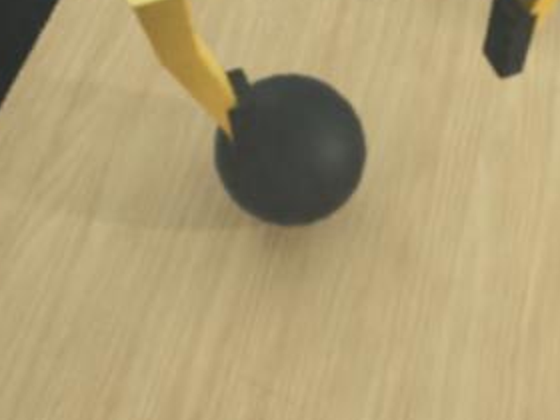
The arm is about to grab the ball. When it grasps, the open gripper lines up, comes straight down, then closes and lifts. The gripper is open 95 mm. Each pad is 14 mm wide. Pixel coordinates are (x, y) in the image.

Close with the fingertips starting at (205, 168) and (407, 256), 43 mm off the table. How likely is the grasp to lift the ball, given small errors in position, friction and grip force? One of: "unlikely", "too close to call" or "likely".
unlikely
